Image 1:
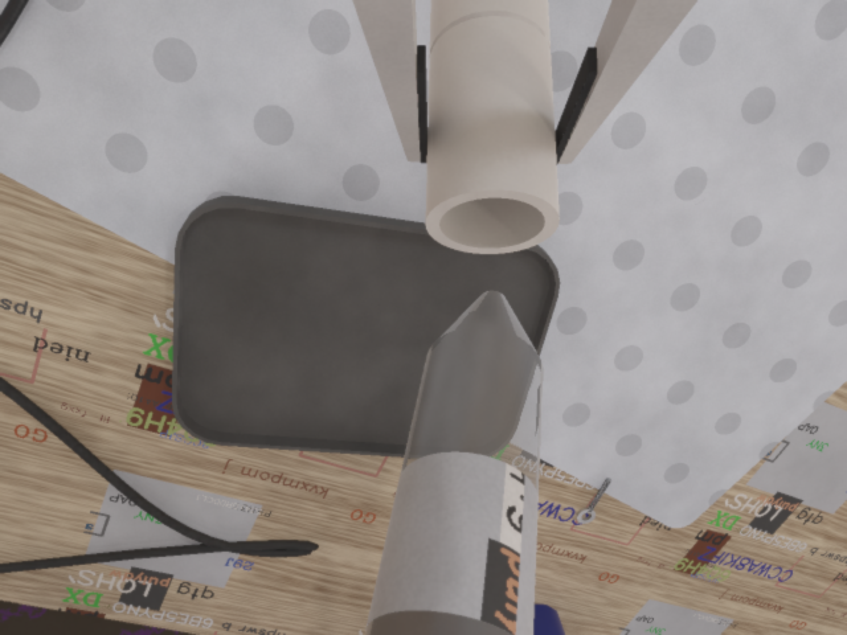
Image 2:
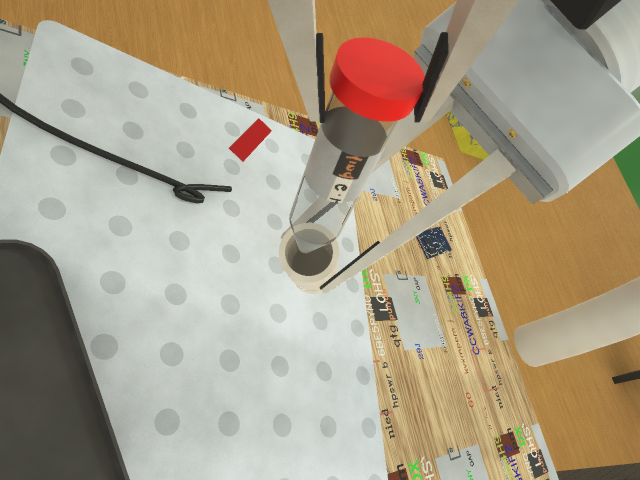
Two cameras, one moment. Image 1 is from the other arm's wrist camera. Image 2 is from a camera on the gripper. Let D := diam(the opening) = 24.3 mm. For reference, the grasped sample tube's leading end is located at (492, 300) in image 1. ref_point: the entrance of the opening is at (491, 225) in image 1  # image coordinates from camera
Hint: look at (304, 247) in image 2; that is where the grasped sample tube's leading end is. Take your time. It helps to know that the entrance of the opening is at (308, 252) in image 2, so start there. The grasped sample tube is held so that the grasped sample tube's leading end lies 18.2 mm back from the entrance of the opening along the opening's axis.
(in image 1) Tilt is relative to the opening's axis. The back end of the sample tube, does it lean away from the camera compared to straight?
No
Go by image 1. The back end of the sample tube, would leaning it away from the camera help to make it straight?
Yes
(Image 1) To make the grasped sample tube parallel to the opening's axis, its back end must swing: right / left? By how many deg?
right, 5 degrees
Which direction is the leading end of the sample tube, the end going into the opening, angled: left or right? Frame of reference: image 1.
right
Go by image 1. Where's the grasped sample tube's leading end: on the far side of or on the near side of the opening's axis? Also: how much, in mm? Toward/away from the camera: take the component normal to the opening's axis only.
far side, 1.6 mm
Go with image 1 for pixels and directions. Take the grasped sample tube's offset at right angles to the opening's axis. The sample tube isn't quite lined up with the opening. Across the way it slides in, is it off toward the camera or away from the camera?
away
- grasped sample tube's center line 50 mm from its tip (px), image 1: (467, 493)
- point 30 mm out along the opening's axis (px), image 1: (493, 348)
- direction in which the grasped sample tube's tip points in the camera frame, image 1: [0.16, -0.68, 0.71]
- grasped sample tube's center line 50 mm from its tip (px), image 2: (334, 178)
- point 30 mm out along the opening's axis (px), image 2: (305, 240)
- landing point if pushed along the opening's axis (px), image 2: (306, 254)
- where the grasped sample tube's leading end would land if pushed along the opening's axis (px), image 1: (491, 228)
